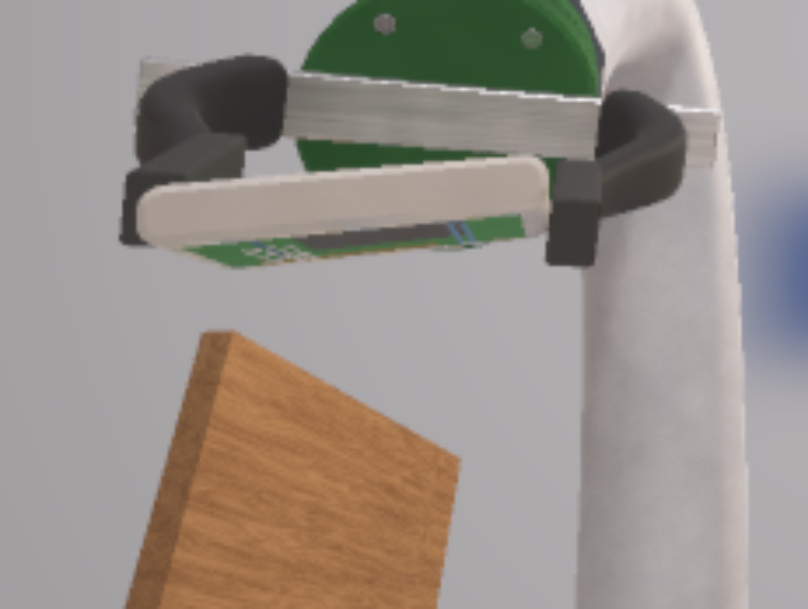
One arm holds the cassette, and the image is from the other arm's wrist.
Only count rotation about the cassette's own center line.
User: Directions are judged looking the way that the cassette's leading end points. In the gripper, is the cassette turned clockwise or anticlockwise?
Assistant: clockwise

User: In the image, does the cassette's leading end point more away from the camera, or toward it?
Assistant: toward

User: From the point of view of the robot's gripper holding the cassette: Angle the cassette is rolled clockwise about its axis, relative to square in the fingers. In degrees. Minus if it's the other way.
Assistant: +10

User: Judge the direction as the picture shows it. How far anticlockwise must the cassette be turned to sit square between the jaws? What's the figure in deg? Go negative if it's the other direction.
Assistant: -10
